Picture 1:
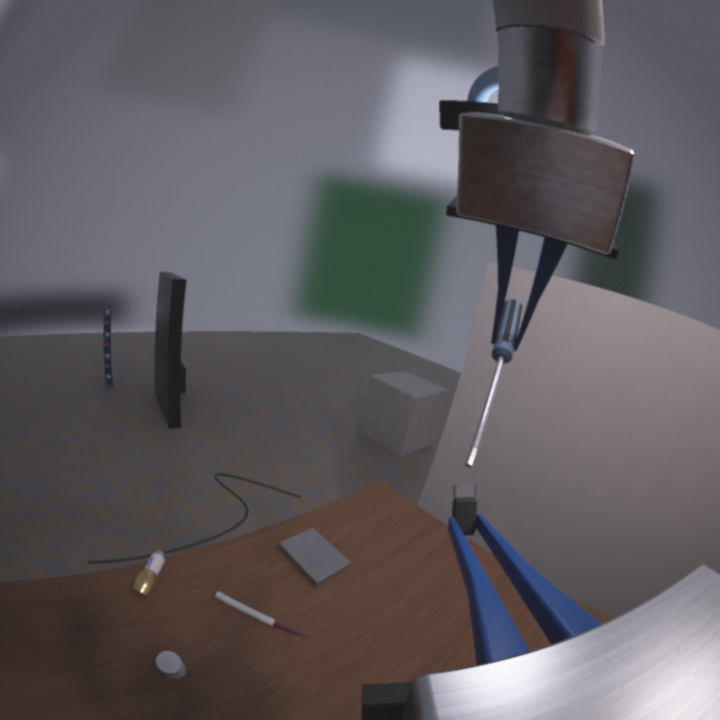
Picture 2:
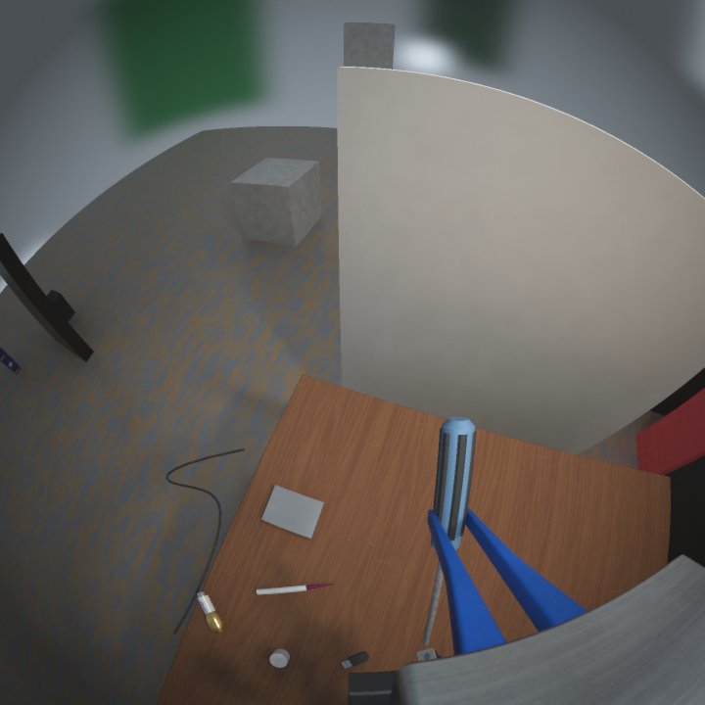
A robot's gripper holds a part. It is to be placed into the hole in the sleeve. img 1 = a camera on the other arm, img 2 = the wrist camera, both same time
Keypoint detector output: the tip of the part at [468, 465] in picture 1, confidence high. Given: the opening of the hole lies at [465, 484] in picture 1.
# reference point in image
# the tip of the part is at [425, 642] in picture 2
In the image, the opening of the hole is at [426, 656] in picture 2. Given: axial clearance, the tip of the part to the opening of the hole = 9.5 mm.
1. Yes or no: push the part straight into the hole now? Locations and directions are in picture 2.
No. Tilt the part's tail end 18° left and 23° down in the image, pivoting on its tip. Turn it 16° clockwise, as seen from its tail end. Shift the part 1.6 mm left and 7.8 mm down in the image. Then slide it straight in.
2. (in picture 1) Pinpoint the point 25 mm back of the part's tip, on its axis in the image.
[481, 426]
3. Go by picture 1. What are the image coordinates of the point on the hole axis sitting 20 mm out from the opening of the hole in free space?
[465, 442]
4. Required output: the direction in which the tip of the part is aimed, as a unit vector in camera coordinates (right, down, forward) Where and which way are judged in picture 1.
[-0.47, 0.66, -0.58]
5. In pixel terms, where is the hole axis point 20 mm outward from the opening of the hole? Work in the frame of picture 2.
[420, 652]
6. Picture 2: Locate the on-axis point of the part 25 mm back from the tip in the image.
[430, 619]
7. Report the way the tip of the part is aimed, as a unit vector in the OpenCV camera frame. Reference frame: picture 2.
[-0.01, 1.00, 0.01]
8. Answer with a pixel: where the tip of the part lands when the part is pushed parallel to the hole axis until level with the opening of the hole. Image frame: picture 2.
[427, 645]
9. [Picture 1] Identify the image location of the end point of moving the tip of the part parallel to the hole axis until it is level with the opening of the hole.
[467, 484]
